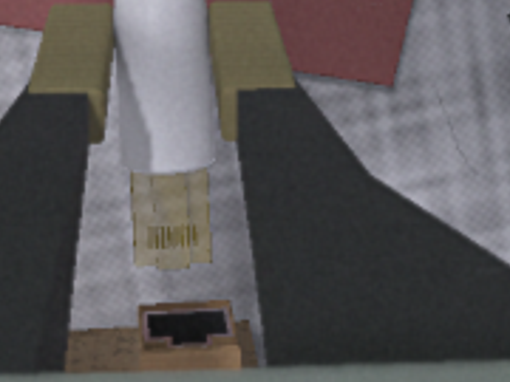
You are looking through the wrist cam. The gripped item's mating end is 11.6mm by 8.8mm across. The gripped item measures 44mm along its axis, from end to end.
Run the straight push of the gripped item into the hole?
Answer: Not yet. Tilt the gripped item's rear end 8° to the near side, pivoting on its tip. Turn it 2° counterclockwise, as seen from its rear end. Move the gripped item 1.9 mm right and 4.1 mm to the near side. Then slide it straight in.
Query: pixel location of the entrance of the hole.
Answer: [187, 324]
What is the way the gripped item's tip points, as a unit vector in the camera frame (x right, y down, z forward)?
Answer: [0.05, 0.99, 0.09]
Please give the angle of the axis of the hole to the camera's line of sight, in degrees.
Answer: 60
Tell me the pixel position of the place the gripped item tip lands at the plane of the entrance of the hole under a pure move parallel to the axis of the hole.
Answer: [174, 310]
